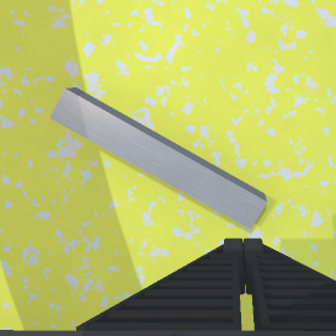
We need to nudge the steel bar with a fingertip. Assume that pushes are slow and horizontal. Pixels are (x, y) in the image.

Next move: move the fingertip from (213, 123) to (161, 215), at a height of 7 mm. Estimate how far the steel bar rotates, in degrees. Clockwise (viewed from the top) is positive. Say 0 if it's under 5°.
42
